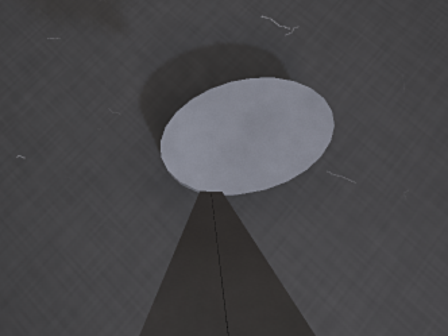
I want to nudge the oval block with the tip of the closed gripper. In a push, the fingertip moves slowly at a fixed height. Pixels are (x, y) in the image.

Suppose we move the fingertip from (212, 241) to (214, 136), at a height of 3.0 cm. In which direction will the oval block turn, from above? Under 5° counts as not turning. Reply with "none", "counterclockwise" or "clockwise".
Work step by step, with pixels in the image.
In the image, it goes mostly up.
The center of mass is at (243, 138).
The push's line passes left of the center of mass.
Pushing up, left of the center of mass, turns it clockwise.
Answer: clockwise
